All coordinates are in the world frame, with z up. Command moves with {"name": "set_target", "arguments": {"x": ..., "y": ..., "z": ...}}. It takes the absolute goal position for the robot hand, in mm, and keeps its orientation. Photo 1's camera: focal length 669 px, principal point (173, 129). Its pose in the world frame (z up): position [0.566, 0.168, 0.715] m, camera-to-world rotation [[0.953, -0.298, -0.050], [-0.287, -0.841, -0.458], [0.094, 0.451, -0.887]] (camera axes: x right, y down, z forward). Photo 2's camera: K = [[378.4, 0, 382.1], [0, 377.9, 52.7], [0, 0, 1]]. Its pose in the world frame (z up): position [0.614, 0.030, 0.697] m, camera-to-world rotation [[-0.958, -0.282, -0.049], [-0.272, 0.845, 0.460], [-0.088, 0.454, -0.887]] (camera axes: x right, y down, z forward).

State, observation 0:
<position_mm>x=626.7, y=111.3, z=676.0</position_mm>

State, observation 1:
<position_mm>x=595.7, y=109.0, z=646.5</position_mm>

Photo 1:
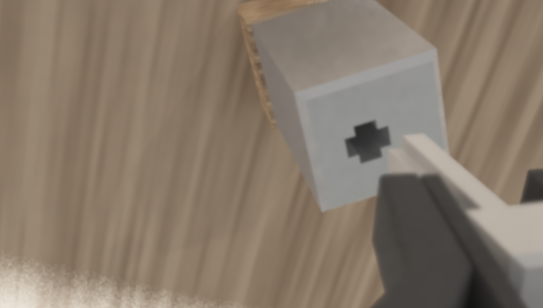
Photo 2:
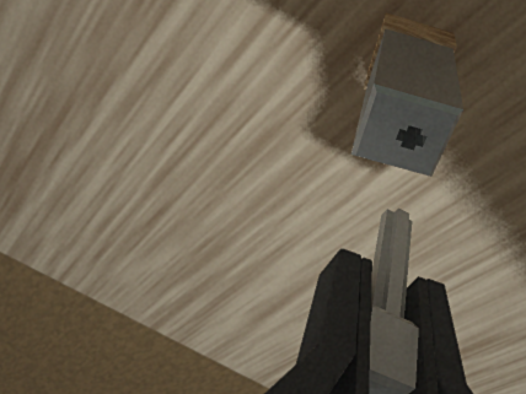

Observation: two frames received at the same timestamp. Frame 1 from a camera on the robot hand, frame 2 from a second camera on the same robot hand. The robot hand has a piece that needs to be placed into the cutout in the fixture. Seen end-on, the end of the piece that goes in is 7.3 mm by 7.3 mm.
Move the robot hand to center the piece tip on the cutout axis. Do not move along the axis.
{"name": "set_target", "arguments": {"x": 595.2, "y": 100.0, "z": 646.5}}
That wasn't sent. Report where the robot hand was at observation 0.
x=626.7, y=111.3, z=676.0
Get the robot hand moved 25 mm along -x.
{"name": "set_target", "arguments": {"x": 570.7, "y": 109.0, "z": 646.5}}
